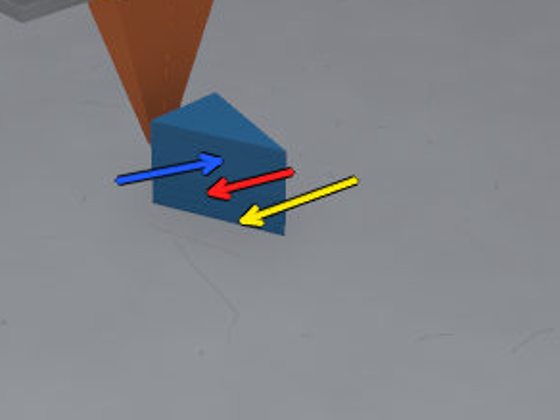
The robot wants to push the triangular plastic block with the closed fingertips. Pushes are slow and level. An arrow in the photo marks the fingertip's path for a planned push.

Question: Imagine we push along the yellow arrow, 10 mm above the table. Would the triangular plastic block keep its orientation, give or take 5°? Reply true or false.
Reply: false
